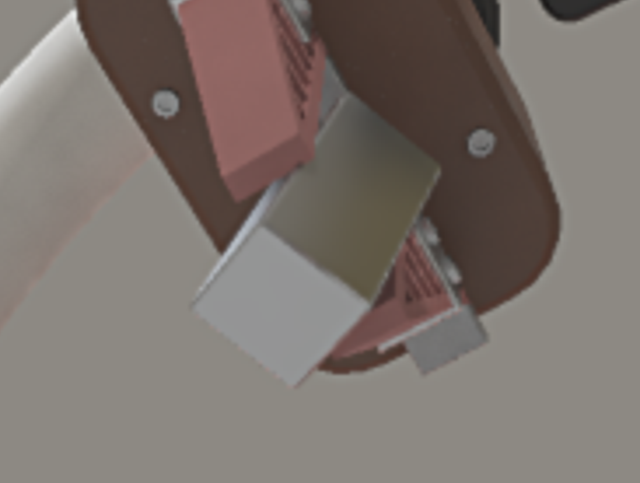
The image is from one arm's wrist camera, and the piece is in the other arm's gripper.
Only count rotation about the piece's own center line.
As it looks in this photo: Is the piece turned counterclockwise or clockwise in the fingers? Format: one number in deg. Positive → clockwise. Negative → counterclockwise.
-23.4

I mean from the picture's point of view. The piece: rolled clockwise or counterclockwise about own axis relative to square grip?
Counterclockwise
